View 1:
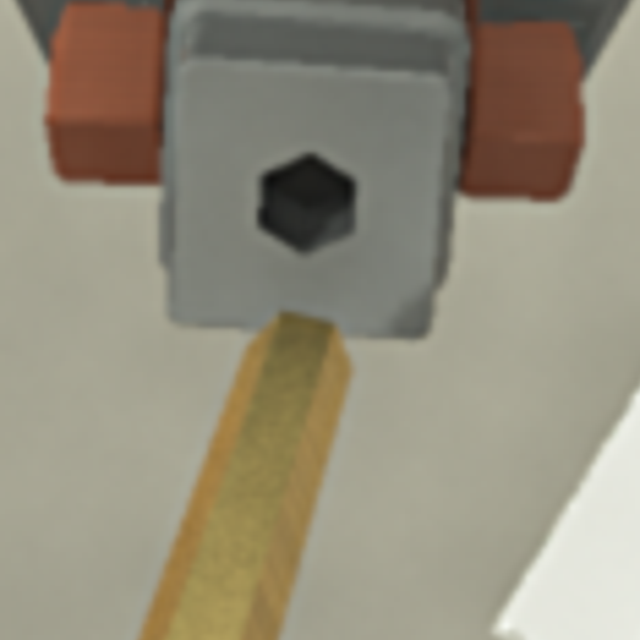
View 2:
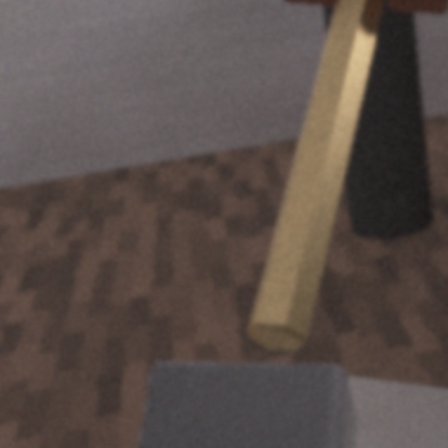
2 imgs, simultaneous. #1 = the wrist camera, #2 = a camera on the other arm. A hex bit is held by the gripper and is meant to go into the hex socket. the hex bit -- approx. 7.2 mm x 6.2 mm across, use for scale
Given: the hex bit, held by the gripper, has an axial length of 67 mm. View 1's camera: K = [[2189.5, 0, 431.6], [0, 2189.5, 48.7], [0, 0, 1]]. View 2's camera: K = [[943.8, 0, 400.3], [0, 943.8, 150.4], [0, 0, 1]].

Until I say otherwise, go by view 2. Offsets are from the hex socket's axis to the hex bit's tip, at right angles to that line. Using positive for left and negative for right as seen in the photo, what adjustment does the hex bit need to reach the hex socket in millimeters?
+1 mm

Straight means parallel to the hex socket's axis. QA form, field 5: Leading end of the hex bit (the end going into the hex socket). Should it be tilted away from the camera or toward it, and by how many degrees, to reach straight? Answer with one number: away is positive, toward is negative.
4°

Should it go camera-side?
Yes.

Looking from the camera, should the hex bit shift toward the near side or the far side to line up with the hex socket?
Near side

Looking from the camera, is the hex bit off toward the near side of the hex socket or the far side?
Far side

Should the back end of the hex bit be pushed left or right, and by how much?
Left, 8°

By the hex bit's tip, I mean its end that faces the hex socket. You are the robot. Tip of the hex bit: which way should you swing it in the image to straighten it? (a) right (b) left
a
